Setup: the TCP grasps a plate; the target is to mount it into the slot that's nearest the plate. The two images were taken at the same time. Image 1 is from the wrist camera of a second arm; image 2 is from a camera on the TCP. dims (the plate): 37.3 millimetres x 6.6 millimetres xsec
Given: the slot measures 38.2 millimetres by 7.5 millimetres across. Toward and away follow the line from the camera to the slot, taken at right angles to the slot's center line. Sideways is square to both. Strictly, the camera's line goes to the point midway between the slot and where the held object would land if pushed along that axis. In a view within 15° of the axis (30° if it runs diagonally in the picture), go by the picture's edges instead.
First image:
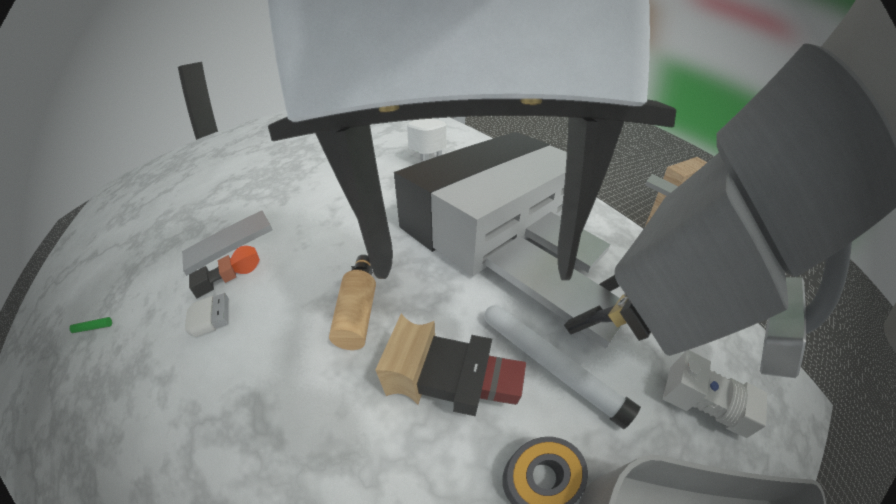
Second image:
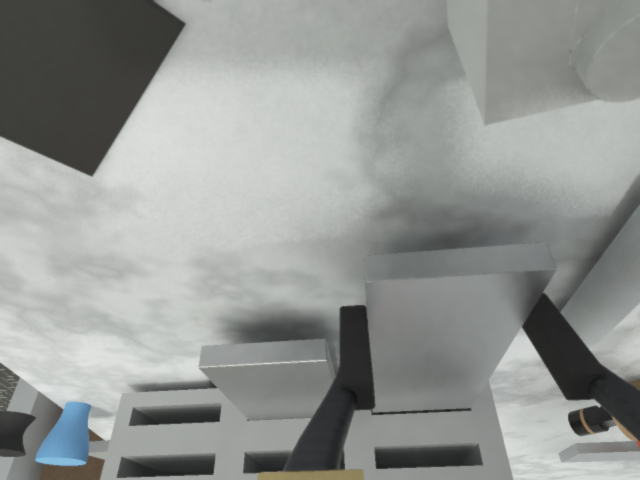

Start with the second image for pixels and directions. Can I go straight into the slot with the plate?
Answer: Yes. It's lined up and straight, so guide it straight in.
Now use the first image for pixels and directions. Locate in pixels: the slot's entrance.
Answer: (500, 248)
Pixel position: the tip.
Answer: (502, 249)
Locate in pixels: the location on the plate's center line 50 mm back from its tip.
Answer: (559, 286)
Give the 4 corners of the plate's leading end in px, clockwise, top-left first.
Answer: (485, 257), (519, 235), (517, 242), (485, 265)
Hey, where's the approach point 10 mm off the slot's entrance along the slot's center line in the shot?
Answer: (511, 255)
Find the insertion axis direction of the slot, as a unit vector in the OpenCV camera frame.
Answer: [-0.67, -0.48, 0.56]
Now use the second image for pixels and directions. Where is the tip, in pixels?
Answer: (420, 401)
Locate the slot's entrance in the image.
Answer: (419, 403)
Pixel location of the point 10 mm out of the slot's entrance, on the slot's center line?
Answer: (421, 395)
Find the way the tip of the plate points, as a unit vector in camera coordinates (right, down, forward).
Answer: [0.11, 0.59, 0.80]
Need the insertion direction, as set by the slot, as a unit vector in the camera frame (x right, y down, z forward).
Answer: [0.11, 0.59, 0.80]
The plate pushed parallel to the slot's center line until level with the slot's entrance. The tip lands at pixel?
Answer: (419, 403)
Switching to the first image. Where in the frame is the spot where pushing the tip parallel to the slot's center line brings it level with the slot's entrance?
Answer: (500, 248)
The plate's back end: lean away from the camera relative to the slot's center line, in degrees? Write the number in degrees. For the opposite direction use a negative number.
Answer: 0
